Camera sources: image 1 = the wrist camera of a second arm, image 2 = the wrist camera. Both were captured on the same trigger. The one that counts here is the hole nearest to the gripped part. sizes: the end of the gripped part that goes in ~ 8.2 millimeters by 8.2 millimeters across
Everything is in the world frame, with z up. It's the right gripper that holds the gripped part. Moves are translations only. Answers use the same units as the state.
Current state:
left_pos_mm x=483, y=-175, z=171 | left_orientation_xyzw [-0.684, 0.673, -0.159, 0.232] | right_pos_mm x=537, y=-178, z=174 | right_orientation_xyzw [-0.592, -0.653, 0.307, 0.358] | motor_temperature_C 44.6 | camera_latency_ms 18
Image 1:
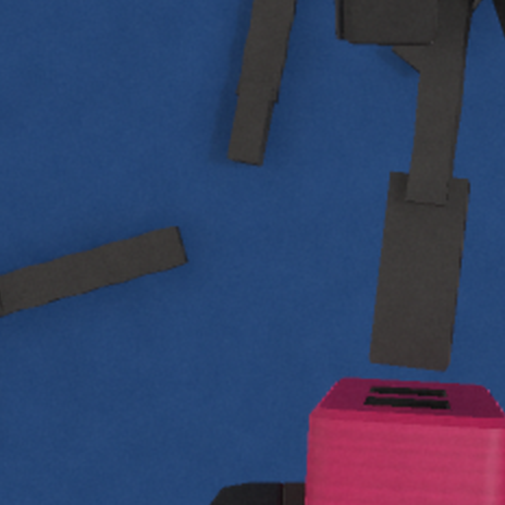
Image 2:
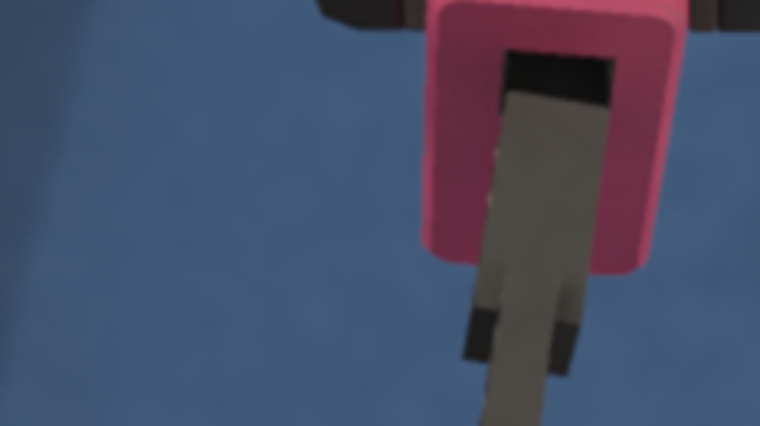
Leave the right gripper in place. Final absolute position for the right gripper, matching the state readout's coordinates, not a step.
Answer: x=537, y=-178, z=174
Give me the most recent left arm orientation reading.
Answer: [-0.684, 0.673, -0.159, 0.232]
